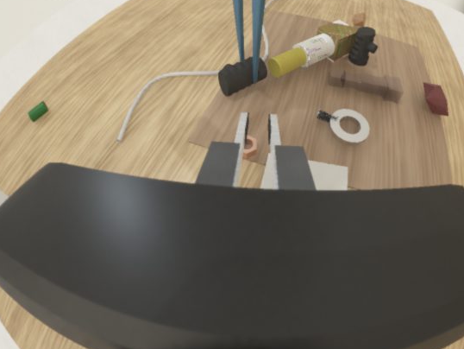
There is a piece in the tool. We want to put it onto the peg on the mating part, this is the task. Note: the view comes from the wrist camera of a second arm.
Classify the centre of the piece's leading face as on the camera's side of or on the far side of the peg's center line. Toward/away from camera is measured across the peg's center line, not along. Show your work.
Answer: Leading end at (259, 67), peg at (274, 68)
Gap along the axis ≈ 11.1 mm
Pushed straight on, it lands at (268, 63)
Its miss has a component of 3.7 px away from the camera
Scale that way ≈ 0.49 px/mm
Offset = 3.7 / 0.49 = 7.6 mm
Final answer: Far side

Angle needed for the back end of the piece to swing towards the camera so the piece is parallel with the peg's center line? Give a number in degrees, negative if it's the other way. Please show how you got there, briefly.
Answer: If it were straight, the piece would be seen about 61° from end-on
It's seen about 61° from end-on
Its back end leans 61 - 61 = 0°
Final answer: 0
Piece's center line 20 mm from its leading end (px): (243, 74)
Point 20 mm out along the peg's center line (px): (258, 75)
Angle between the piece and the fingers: 90°
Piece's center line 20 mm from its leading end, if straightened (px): (243, 74)
